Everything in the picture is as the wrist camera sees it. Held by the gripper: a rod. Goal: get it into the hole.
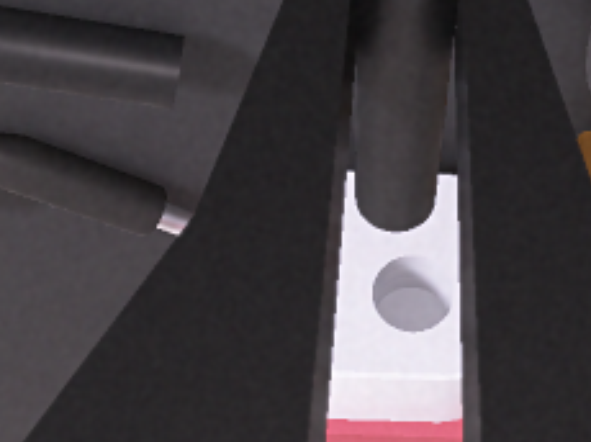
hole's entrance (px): (412, 293)
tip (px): (395, 196)
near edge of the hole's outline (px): (411, 332)
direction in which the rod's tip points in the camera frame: [-0.03, 0.58, 0.82]
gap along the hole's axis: 33 mm
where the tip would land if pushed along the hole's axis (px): (393, 281)
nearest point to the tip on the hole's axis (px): (417, 209)
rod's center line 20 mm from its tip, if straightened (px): (396, 130)
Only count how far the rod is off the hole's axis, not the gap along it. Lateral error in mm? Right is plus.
-3 mm
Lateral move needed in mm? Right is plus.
3 mm
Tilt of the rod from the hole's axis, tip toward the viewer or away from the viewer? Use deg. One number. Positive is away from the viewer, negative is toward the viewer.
-3
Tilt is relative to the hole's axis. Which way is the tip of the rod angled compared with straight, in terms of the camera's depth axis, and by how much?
Toward the camera, 3°
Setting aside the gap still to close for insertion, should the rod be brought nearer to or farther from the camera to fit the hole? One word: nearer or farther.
nearer
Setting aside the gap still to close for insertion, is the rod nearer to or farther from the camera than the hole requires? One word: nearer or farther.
farther
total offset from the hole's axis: 4 mm
